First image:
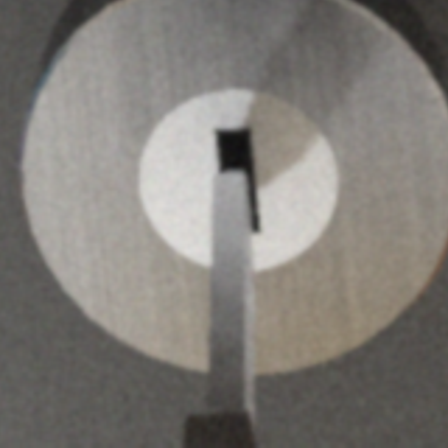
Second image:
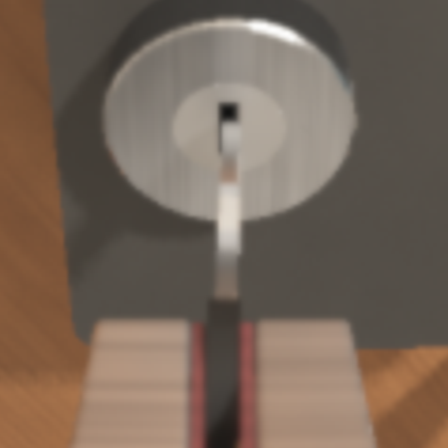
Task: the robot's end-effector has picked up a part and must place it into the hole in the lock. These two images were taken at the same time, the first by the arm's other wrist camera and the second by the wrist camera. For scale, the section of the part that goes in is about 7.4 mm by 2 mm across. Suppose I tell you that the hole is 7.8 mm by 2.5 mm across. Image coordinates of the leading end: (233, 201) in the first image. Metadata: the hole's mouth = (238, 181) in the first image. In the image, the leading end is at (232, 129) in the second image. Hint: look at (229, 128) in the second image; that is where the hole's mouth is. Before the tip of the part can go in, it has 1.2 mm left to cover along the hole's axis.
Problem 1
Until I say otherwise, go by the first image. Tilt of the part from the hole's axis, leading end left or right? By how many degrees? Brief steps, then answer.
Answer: Leading end at (233, 201)
20 mm back along its center line: (233, 369)
If it were straight, that would be at (223, 367)
The difference has a component of 9.7 px right
At about 17.22 px/mm, that's 9.7 / 17.22 = 0.6 mm
Its rear end leans asin(0.6 / 20) = 2° that way, so its leading end points left
Answer: left, 2°

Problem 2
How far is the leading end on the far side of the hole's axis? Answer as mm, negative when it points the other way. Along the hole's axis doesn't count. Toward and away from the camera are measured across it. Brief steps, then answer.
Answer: The first image: leading end at (233, 201), hole at (238, 181)
The second image: leading end at (232, 129), hole at (229, 128)
Let g be the gap along the axis, d the offset away from the first image's camera, and s the offset to the right in the first image
s ≈ -0.2 mm
In the first image it looks 1.3 mm out along the axis: 0.46 g + 0.89 d = 1.3
In the second image it looks 0.1 mm out along the axis: 0.62 g - 0.77 d - 0.12 s = 0.1
Solving: g = 1.2 mm, d = 0.9 mm
Answer: 0.9
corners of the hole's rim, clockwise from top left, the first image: (214, 129), (251, 126), (261, 232), (225, 235)
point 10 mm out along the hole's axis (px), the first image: (233, 256)
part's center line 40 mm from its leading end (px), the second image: (223, 386)
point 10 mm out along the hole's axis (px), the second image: (229, 183)
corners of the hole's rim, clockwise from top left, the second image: (218, 102), (239, 102), (239, 154), (218, 154)
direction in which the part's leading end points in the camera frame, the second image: [0.03, -0.53, 0.85]
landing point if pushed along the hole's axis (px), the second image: (232, 123)
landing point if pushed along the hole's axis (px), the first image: (234, 193)
